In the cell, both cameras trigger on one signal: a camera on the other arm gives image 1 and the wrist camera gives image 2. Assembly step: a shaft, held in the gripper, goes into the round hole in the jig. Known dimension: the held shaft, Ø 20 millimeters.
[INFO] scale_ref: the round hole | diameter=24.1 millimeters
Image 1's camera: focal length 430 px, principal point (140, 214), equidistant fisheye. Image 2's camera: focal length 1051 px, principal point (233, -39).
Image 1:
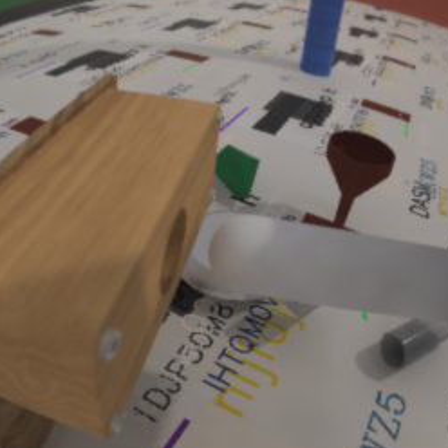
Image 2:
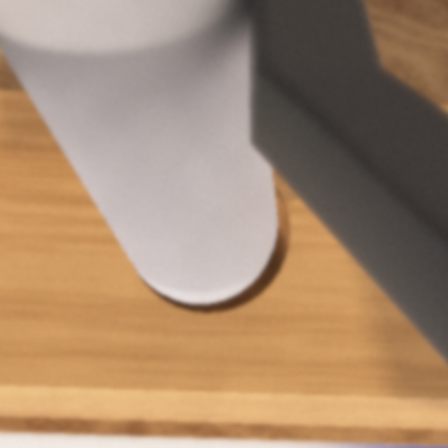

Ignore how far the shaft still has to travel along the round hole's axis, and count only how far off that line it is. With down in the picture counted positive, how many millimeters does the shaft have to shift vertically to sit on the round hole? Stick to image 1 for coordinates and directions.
3.2 mm
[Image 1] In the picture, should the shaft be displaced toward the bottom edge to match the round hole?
Yes
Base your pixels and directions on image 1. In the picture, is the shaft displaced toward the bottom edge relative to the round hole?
No
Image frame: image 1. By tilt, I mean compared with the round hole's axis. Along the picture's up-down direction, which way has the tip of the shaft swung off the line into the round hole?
Downward
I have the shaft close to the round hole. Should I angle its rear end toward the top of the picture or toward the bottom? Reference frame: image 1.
Bottom
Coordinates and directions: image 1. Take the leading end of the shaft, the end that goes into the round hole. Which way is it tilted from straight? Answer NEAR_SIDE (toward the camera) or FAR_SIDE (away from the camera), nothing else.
NEAR_SIDE
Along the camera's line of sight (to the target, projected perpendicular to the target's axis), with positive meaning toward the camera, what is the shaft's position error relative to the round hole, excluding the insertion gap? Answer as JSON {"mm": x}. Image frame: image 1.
{"mm": 2.9}
